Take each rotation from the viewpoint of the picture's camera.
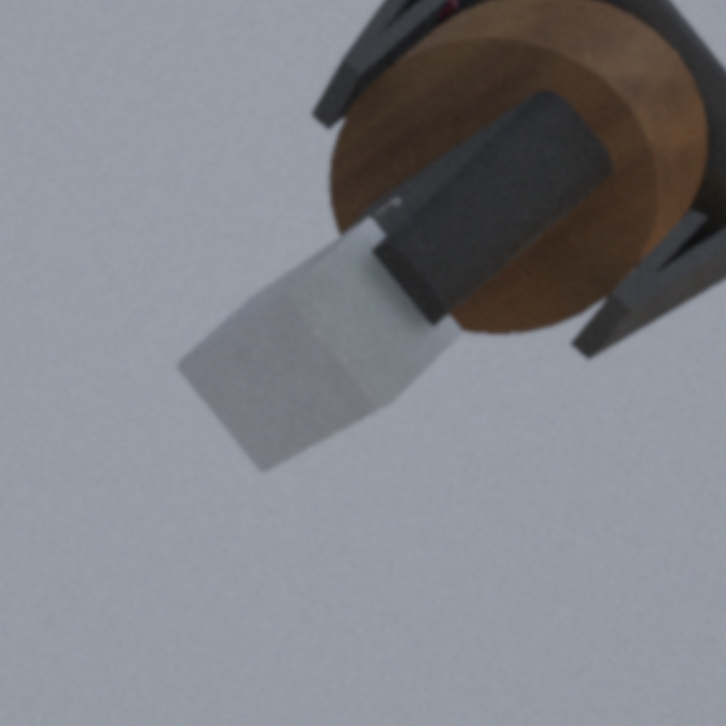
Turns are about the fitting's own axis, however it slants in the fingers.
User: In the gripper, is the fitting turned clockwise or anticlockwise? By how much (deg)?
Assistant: clockwise, 15°
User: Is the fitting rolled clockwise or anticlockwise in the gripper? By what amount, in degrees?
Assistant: clockwise, 15°
